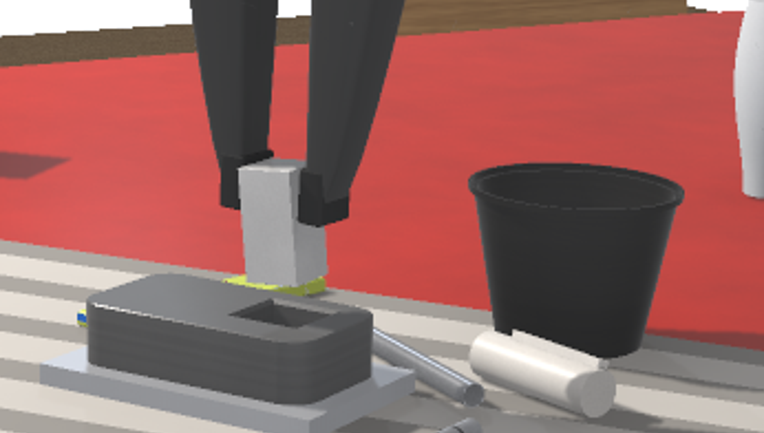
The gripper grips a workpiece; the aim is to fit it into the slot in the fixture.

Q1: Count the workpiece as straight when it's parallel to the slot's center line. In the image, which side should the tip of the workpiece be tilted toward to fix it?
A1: Left
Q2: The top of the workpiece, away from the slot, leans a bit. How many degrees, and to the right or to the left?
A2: 5° to the left
